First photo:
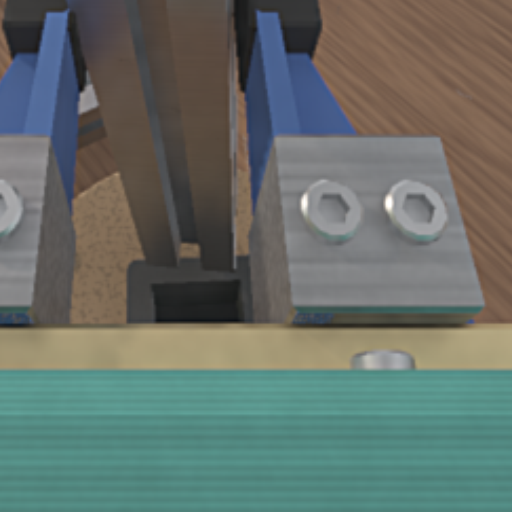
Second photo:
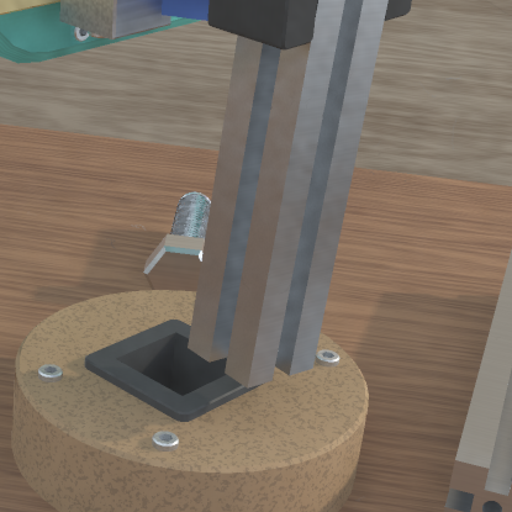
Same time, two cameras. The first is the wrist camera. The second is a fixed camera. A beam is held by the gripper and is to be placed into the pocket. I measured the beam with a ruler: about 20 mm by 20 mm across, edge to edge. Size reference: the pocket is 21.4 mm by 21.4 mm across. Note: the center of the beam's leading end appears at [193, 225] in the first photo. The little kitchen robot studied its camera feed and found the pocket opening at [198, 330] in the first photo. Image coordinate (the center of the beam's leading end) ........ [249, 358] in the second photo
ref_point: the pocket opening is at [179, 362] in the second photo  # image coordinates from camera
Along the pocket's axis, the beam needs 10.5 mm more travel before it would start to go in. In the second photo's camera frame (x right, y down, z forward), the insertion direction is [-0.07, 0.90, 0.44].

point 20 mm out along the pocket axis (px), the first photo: [198, 306]
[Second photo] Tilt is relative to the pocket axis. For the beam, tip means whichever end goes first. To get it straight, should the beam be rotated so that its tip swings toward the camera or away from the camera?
Away from the camera
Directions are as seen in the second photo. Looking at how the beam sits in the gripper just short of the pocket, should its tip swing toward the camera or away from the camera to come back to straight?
Its tip should swing 2° away from the camera.
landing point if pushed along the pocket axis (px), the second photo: [244, 398]
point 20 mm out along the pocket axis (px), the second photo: [187, 287]
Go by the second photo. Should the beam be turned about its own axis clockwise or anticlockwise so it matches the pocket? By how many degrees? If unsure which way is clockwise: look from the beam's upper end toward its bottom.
anticlockwise, 8°
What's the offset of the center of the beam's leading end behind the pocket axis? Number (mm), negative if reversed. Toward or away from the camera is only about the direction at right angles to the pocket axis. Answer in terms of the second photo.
-12.4
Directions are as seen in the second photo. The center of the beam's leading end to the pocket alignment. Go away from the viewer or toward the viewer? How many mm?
away, 12.4 mm
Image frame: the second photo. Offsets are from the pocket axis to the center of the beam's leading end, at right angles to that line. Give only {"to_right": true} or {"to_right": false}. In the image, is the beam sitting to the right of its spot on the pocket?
{"to_right": true}
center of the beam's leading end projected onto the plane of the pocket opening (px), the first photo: [193, 240]
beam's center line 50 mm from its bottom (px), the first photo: [179, 120]
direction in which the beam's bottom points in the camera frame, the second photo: [-0.11, 0.90, 0.42]
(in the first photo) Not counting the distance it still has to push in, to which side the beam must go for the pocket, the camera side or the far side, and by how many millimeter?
To the camera side, 20.2 mm.
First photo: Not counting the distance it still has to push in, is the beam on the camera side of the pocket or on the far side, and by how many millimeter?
On the far side, 20.2 mm.
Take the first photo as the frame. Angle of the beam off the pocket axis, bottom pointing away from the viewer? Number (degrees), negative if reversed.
-1
